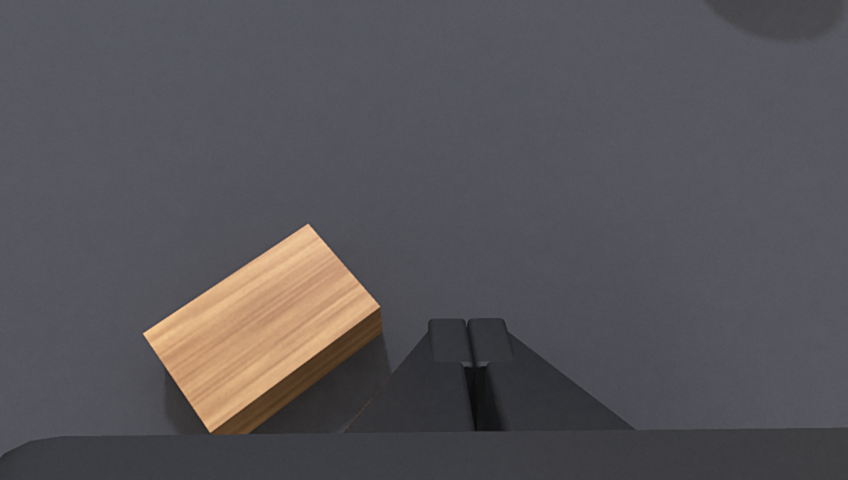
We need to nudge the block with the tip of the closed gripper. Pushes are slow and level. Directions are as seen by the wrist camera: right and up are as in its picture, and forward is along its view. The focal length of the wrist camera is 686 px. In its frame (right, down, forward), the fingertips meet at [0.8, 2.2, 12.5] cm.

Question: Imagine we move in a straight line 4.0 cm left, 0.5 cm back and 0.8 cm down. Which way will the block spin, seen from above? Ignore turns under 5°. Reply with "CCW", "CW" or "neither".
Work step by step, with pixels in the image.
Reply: The push goes from [465, 358] to [236, 407].
In the image, it goes mostly left.
The center of mass is at [269, 332].
The push's line passes below the center of mass.
Pushing left, below the center of mass, turns it clockwise.
Answer: CW
